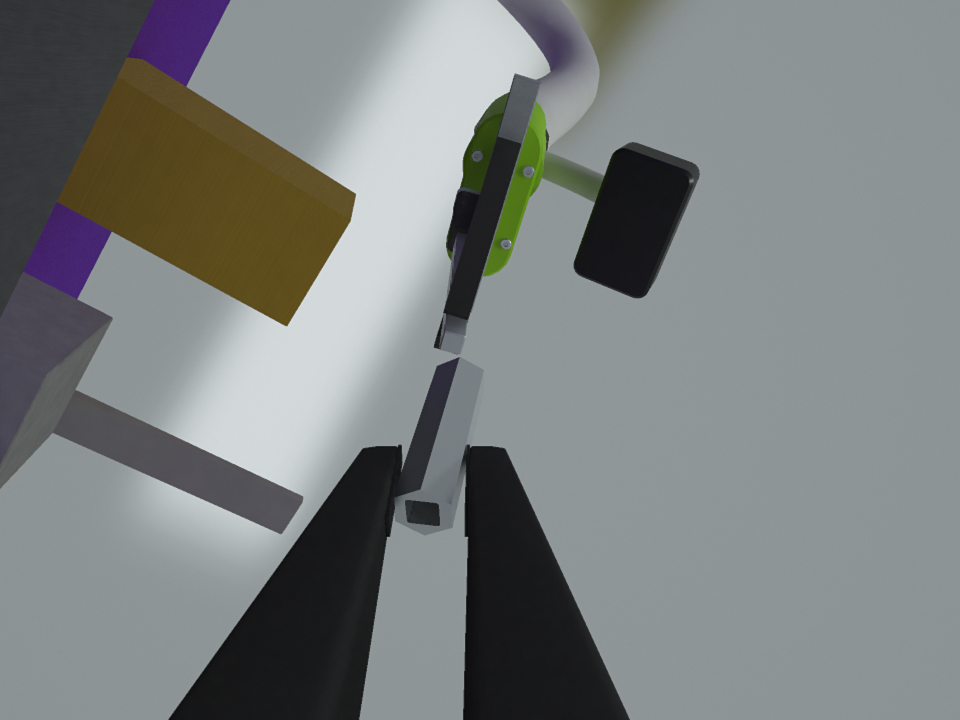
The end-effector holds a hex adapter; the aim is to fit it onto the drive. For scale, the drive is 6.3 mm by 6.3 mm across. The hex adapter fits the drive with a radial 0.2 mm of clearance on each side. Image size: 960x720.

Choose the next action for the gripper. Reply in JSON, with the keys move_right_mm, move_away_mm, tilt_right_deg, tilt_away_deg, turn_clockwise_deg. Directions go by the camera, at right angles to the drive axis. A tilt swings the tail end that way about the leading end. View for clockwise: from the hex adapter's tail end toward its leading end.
{"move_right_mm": -3.1, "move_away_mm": 4.6, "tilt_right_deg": 7, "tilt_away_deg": -6, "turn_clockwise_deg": 15}
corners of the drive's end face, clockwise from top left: (445, 332), (464, 337), (459, 354), (440, 349)
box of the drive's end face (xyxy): [440, 332, 464, 354]
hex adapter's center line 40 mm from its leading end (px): (426, 500)
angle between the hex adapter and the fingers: 13°
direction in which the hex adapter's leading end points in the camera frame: [0.15, -0.59, 0.79]
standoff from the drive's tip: 24.4 mm
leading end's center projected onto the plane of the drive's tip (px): (464, 330)
